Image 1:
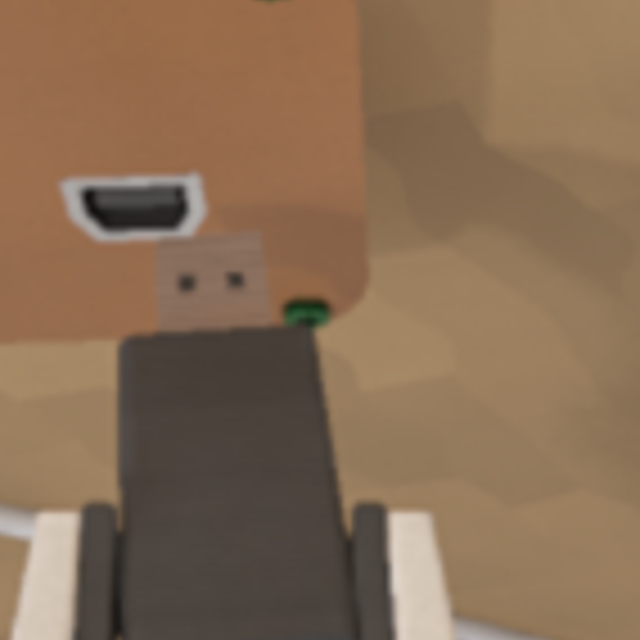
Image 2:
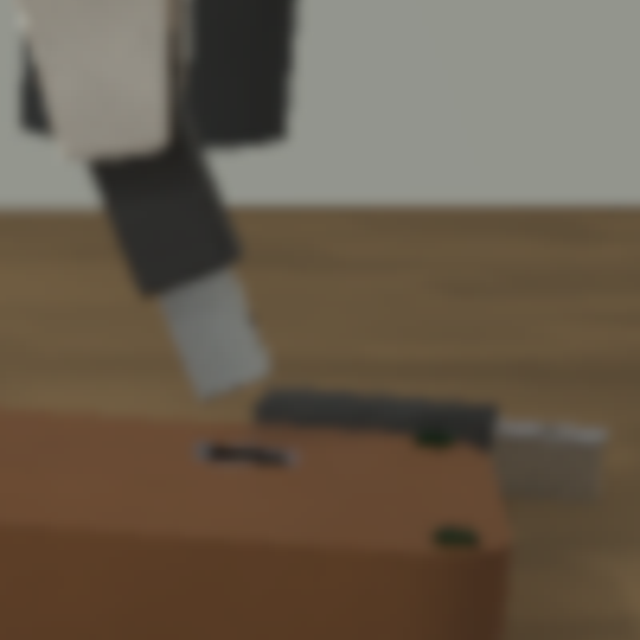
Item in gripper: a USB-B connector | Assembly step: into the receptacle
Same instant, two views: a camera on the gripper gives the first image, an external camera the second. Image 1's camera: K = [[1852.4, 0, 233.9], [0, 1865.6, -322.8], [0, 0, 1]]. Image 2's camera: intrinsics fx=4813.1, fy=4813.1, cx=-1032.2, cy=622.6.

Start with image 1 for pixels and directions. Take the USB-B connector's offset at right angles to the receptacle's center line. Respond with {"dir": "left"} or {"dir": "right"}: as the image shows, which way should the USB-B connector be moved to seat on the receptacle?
{"dir": "left"}
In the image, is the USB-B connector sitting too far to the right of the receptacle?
Yes
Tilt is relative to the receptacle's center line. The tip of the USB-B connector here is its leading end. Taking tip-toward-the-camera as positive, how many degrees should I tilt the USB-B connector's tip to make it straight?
26 degrees
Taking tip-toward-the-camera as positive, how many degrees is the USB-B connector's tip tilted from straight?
-26 degrees
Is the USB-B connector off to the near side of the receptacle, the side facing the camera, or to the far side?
near
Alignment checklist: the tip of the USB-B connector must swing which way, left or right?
right
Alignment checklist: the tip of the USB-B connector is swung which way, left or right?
left
